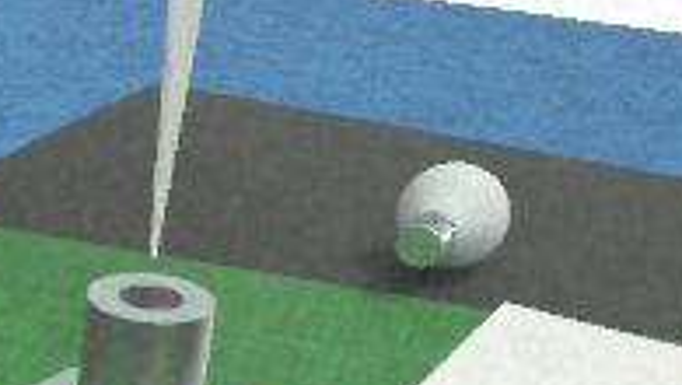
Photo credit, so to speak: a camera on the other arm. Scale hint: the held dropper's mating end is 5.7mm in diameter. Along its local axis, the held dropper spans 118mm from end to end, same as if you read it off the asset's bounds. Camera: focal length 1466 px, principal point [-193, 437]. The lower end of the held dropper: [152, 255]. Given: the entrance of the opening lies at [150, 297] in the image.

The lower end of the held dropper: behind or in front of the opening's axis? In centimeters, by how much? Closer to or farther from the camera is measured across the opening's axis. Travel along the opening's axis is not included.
0.0 cm

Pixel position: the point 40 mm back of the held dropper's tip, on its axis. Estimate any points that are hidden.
[182, 27]

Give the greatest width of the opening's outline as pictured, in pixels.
66 px

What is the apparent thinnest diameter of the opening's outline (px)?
25 px

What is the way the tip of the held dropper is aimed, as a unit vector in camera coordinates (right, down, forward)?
[-0.01, 0.88, 0.48]

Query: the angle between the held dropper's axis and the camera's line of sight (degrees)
69°

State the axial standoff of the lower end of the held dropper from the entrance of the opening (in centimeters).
0.8 cm

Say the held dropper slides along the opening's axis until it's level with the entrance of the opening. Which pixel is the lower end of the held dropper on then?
[147, 295]
